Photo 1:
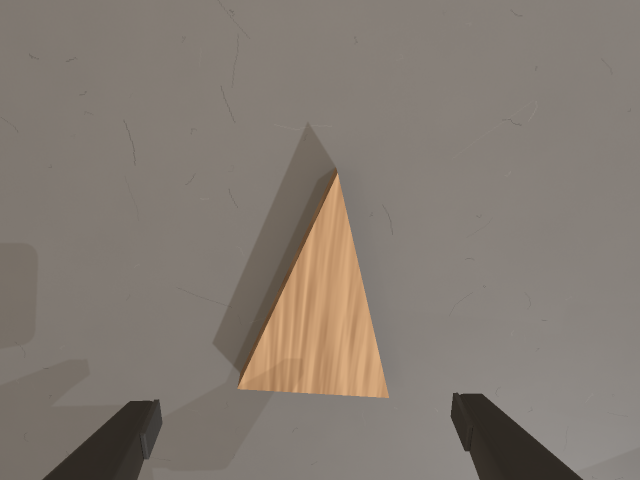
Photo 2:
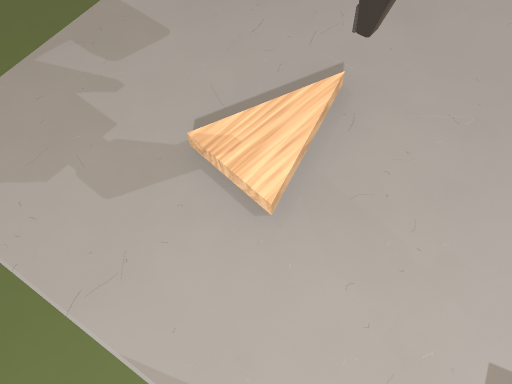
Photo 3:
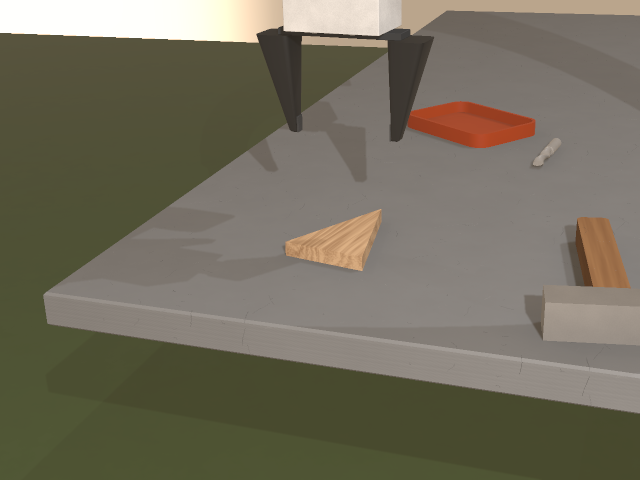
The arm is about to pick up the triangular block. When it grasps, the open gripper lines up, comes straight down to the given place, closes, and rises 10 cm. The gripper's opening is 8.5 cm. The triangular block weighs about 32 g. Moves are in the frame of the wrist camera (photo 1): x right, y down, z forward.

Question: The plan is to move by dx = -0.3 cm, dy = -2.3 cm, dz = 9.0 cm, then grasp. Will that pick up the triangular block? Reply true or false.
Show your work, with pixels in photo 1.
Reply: Open fingertips: (215, 296) and (394, 293)
Their height above the table: 0.4 cm
Way in: clear.
The fingers overlap it by 0.9 cm from their tips.
Width at the pads: 4.3 cm
Once gripped, the pads press on it about 20° from head-on.
Weight: about 32 g
Center of mass: (320, 321), 1.3 cm horizontally from the middle of where it's gripped
The pads can hold that.
Answer: true

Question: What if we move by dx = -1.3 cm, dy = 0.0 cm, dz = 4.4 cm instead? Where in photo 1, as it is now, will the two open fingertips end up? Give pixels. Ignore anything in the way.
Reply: (164, 370) and (387, 366)

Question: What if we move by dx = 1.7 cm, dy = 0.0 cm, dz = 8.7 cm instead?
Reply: (257, 346) and (439, 343)

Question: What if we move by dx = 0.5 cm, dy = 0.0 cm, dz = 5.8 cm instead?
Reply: (218, 361) and (425, 357)

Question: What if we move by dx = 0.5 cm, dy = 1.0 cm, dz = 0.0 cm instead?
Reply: (176, 446) and (466, 439)

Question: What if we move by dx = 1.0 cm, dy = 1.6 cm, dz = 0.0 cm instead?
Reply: (194, 465) and (484, 457)
